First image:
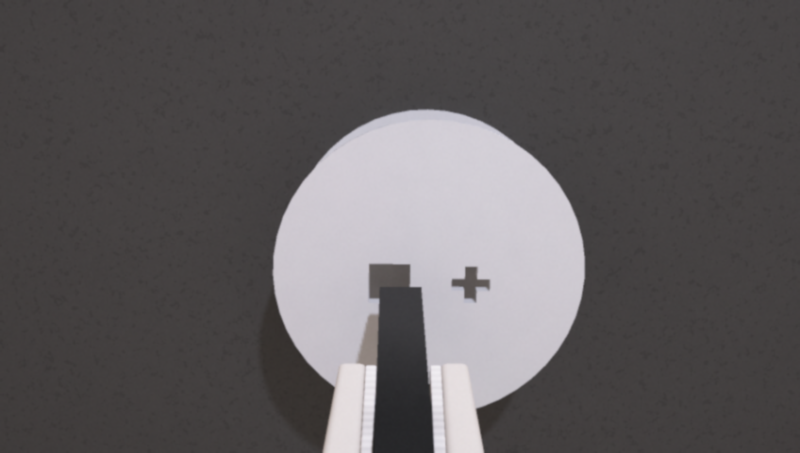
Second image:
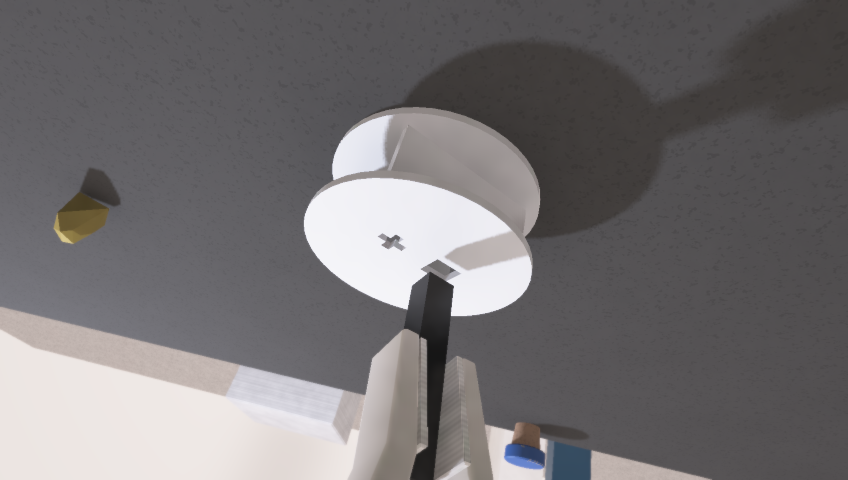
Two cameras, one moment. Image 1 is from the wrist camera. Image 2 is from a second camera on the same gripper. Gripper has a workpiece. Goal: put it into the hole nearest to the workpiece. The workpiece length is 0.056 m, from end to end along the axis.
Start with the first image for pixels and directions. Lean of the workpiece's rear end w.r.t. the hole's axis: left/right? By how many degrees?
right, 1.1°
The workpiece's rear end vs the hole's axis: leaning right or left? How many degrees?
right, 1.1°
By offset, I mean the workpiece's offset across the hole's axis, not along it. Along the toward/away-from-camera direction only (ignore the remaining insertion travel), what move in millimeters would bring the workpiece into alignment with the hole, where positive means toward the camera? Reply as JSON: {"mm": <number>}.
{"mm": 2.0}
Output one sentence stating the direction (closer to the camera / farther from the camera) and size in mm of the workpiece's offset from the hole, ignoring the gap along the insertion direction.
The workpiece is 2.0 mm farther from the camera.
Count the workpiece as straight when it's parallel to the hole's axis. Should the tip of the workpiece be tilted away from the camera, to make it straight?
Yes
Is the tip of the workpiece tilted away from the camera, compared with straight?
No
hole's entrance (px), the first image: [389, 283]
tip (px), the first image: [400, 303]
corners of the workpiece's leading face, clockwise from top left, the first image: [379, 286], [421, 286], [420, 320], [380, 321]
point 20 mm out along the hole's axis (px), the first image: [387, 318]
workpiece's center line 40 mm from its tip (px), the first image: [403, 438]
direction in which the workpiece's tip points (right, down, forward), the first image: [-0.02, -0.43, 0.90]
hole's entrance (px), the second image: [440, 271]
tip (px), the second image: [432, 284]
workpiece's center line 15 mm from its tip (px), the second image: [426, 326]
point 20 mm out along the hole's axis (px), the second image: [425, 329]
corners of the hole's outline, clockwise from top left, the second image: [419, 269], [437, 259], [461, 273], [443, 282]
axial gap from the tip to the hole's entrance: 7.1 mm
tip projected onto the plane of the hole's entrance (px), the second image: [437, 265]
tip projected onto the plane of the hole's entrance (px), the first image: [400, 292]
